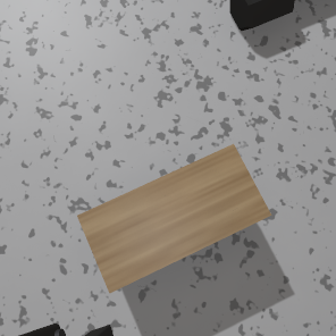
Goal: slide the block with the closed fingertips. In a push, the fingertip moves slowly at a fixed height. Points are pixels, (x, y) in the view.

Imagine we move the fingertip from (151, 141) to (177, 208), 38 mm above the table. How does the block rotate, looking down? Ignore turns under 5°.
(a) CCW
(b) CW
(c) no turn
b
